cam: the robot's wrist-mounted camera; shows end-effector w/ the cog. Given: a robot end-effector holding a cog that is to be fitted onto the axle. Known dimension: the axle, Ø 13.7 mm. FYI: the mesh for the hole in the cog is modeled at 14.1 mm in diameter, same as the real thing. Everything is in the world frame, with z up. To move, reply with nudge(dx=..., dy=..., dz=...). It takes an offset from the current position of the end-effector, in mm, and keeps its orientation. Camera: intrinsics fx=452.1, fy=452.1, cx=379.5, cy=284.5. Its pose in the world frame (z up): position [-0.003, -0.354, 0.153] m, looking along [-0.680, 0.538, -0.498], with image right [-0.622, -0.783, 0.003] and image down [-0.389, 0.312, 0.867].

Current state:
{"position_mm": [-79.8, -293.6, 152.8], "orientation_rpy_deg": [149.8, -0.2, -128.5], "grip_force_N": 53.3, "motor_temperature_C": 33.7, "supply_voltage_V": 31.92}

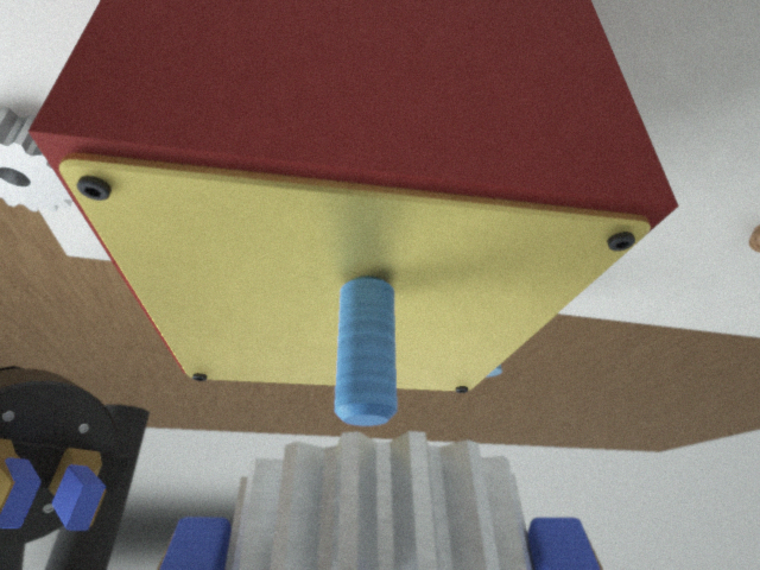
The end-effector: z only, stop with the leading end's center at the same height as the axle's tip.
nudge(dx=0.0, dy=0.0, dz=-13.2)

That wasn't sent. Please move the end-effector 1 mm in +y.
nudge(dx=0.0, dy=1.0, dz=0.0)
